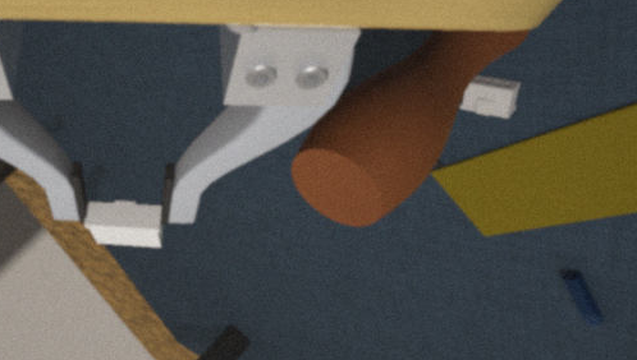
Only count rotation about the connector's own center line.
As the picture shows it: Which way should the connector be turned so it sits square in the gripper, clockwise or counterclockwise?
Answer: Counterclockwise
